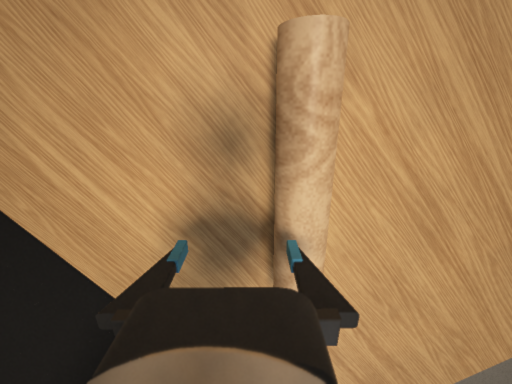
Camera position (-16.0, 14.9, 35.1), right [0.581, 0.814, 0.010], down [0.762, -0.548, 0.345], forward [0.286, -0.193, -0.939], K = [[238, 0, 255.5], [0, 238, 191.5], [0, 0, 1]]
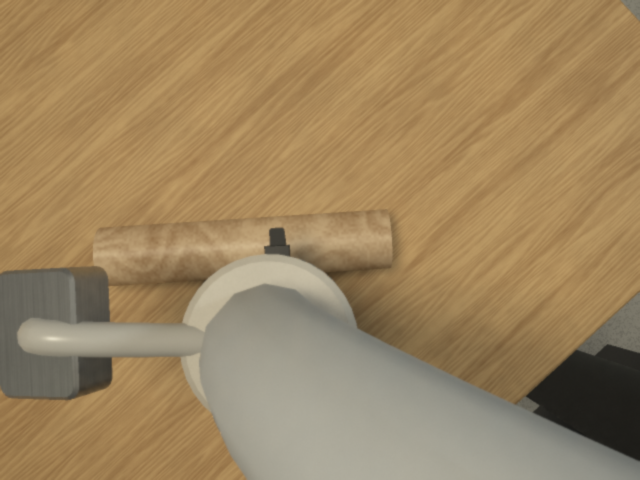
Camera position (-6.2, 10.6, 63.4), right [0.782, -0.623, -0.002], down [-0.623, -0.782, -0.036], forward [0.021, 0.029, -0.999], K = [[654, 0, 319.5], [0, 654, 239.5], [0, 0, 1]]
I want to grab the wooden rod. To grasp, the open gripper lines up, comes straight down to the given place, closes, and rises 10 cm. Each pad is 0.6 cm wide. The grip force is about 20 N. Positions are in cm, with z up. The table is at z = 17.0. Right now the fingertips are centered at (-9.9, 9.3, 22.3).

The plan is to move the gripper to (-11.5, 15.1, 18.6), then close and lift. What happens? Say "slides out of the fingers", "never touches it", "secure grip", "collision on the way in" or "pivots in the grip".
secure grip
